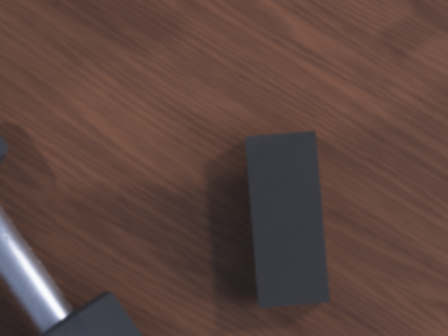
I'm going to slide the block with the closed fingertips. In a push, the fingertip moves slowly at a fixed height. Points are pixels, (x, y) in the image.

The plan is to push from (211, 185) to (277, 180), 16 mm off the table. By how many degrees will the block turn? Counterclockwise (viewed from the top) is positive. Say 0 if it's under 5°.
-28
